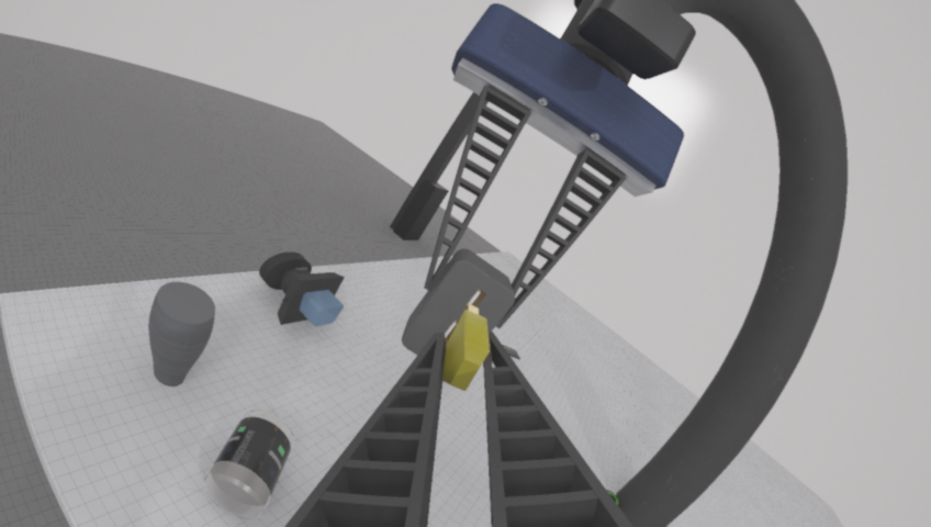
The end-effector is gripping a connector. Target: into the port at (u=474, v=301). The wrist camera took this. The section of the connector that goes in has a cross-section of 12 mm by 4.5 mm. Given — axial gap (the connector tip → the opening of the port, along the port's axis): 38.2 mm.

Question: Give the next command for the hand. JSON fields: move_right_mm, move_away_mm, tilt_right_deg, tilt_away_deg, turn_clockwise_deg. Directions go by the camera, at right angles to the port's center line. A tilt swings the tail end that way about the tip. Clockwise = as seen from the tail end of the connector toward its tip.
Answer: {"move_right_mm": 3.5, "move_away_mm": 7.3, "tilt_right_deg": 0, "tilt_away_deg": 0, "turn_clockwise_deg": 9}
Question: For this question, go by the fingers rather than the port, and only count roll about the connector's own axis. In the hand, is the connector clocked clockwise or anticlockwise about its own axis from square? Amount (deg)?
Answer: Clockwise, 28 deg
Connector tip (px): (466, 319)
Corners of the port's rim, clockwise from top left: (478, 288), (486, 293), (471, 313), (462, 308)
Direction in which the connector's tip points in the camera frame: [0.01, -0.27, 0.96]
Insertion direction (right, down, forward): [0.01, -0.27, 0.96]
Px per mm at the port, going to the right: 2.1
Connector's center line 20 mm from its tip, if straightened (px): (465, 342)
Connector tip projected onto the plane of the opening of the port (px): (467, 286)
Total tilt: 0 deg
